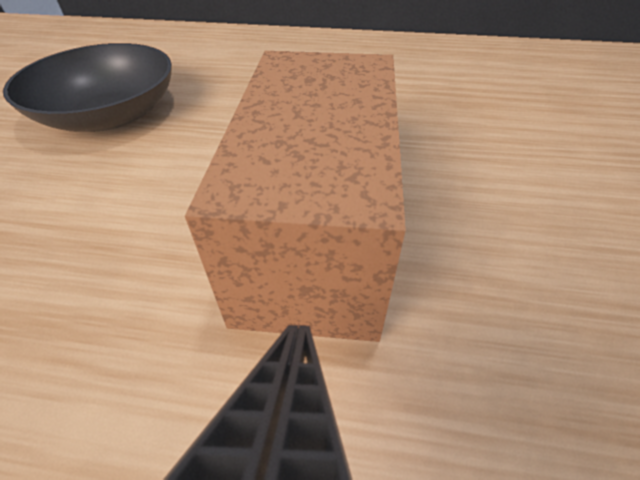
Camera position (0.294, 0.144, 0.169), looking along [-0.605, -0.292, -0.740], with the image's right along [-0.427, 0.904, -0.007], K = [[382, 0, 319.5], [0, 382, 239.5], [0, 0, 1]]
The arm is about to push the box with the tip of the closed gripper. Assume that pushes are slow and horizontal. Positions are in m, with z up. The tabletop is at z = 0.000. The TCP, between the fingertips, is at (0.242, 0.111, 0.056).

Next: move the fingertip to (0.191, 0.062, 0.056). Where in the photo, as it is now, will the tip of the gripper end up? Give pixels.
(254, 199)

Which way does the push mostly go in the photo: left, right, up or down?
up

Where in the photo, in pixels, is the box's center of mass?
(316, 181)

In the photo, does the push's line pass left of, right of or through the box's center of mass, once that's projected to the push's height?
Left of it

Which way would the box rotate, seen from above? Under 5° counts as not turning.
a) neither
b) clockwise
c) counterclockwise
b

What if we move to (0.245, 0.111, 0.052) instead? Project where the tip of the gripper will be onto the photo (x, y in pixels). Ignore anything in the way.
(295, 348)

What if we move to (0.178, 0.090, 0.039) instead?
(324, 225)

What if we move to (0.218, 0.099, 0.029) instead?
(304, 309)

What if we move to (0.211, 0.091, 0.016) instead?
(296, 306)

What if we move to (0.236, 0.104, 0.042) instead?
(289, 333)

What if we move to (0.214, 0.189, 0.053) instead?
(557, 361)
